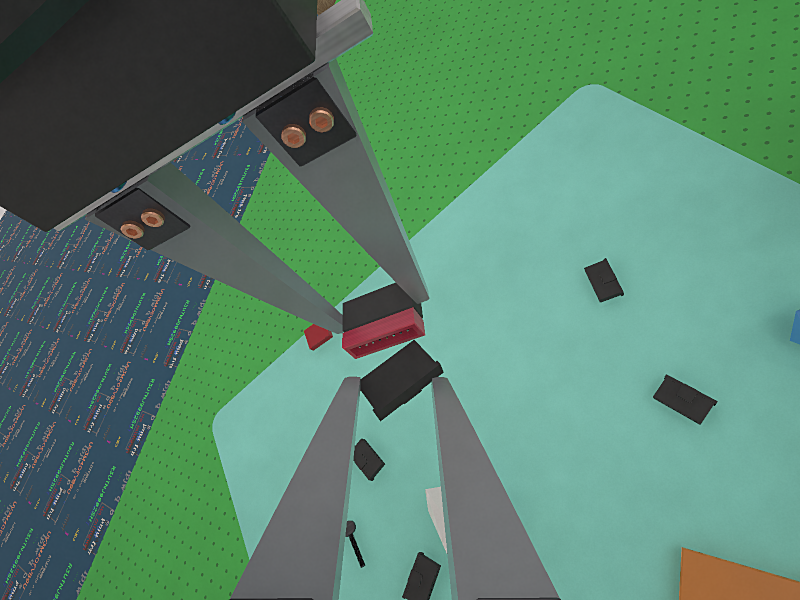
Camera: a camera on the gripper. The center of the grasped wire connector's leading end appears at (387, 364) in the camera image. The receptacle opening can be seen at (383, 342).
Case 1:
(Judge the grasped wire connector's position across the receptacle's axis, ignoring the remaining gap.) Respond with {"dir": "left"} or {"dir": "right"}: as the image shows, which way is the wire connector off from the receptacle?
{"dir": "right"}
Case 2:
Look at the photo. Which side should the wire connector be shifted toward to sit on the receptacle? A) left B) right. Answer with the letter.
A
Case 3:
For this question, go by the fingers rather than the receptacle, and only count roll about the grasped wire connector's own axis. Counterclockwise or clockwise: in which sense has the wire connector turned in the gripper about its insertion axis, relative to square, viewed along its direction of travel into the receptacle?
Counterclockwise
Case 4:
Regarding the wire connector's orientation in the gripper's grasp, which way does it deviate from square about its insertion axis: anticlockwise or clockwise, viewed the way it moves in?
Anticlockwise
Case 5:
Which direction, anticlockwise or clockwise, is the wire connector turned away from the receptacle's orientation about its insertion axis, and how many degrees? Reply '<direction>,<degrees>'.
clockwise,12
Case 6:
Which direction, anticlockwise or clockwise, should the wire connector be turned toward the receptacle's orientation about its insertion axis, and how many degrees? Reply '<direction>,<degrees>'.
anticlockwise,12
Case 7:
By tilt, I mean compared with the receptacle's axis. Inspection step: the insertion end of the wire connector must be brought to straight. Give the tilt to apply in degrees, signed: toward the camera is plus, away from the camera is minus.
11°
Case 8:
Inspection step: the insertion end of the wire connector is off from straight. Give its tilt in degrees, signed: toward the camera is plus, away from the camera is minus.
-11°
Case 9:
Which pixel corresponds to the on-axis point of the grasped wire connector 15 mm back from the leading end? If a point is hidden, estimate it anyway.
(409, 390)
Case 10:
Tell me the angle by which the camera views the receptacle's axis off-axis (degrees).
56 degrees
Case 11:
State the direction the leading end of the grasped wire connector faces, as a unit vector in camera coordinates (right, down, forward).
[-0.54, -0.52, 0.66]
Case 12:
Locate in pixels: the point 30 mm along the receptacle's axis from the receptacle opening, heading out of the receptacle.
(387, 415)
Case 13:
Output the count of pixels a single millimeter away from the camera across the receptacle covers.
1.5
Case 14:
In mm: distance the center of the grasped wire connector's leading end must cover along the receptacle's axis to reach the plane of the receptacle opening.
8.8 mm
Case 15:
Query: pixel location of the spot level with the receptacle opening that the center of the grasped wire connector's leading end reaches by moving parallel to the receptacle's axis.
(385, 344)
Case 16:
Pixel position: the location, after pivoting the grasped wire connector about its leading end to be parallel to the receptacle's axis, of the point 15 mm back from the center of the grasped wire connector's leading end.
(389, 401)
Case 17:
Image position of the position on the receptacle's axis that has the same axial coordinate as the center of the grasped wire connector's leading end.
(384, 362)
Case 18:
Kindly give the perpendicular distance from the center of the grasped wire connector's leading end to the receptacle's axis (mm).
2.0 mm
